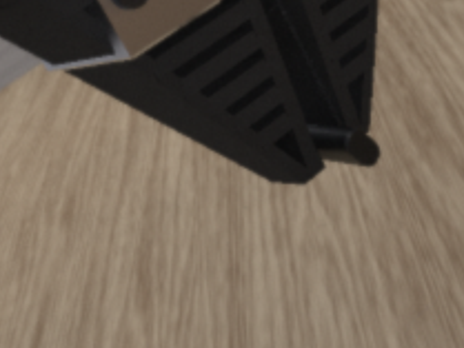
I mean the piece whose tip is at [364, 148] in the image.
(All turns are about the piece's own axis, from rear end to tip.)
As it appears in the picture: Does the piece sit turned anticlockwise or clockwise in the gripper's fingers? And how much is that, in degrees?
Anticlockwise, 25 deg
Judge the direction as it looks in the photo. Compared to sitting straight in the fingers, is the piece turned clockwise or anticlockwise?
Anticlockwise
